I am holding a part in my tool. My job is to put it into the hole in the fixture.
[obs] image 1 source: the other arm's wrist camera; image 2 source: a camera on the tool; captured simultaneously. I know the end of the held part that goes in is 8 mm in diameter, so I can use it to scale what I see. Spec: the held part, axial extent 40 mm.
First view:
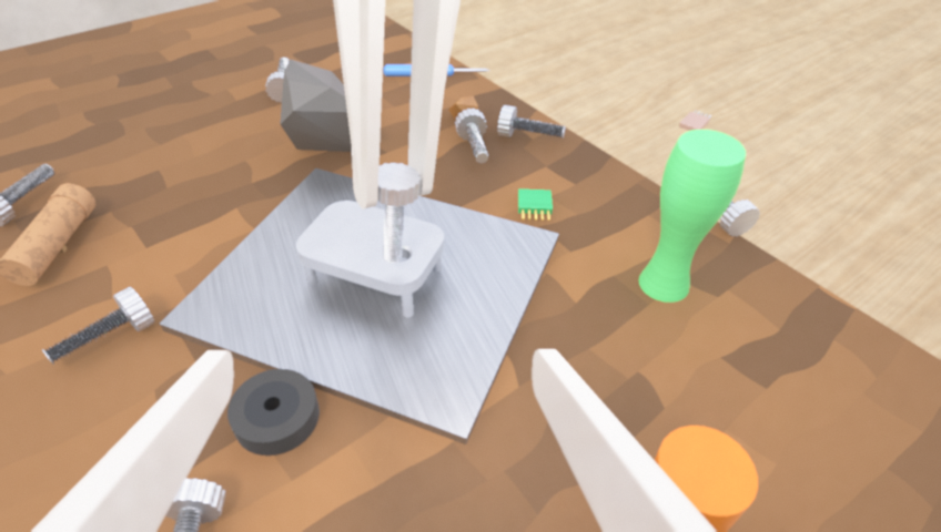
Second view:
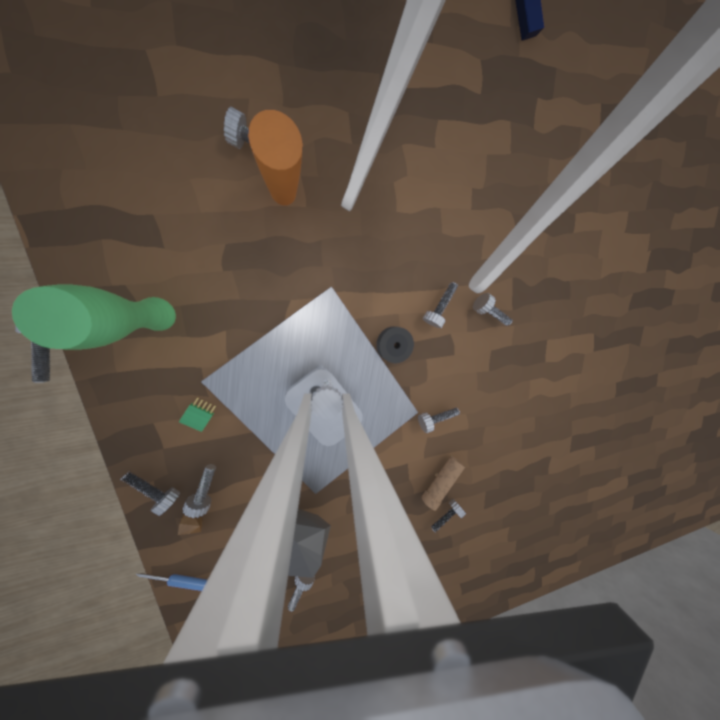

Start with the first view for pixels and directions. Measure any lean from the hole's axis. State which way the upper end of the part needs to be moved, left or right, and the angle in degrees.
Left, 6 degrees
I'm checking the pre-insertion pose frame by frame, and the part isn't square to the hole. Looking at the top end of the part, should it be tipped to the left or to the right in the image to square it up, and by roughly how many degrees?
To the left, about 6°
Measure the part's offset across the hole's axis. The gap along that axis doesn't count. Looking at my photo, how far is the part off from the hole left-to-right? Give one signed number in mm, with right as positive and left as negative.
-3.5 mm
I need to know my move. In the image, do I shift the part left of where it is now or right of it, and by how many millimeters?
Right of it, 3.5 mm
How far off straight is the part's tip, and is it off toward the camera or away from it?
3°, toward the camera
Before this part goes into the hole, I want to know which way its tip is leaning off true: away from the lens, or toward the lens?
Toward the lens
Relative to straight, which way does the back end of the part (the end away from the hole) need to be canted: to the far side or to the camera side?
Camera side
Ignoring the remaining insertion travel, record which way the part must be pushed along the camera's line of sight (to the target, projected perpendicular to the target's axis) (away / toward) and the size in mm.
Away, 11.6 mm
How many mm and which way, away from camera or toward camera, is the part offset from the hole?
11.6 mm toward the camera.
